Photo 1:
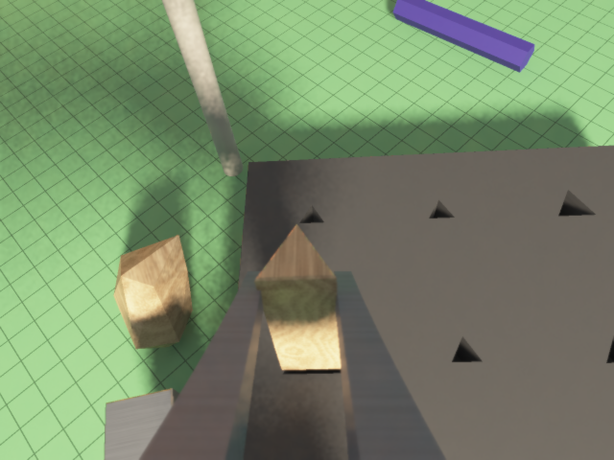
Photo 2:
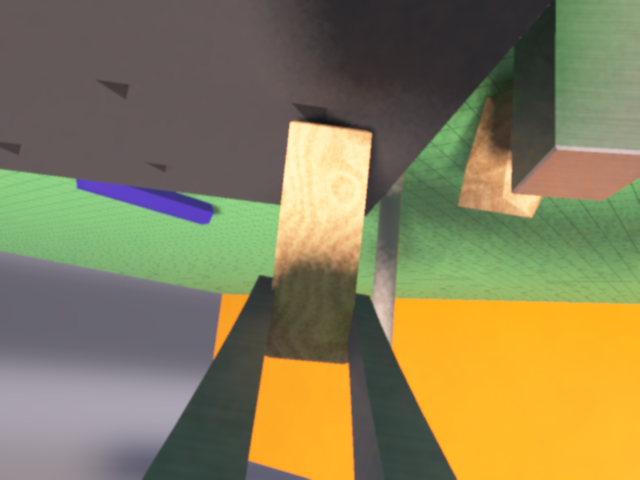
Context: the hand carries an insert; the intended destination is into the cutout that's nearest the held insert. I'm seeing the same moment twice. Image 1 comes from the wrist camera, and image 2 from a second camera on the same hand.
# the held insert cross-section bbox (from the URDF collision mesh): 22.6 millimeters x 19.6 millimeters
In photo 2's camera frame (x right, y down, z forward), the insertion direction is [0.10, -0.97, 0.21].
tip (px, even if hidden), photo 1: (312, 353)
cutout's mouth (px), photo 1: (312, 356)
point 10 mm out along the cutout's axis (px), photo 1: (310, 348)
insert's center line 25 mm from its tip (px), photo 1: (306, 323)
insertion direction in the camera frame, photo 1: [0.07, 0.51, 0.85]
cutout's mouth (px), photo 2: (330, 119)
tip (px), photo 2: (328, 132)
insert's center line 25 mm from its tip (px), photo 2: (319, 218)
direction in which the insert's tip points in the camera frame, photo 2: [0.10, -0.99, 0.08]
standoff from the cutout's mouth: 4 mm
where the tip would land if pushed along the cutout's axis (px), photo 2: (330, 119)
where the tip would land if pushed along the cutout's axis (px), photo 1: (312, 356)
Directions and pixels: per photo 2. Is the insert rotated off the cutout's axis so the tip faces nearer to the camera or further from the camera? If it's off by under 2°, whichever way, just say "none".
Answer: nearer
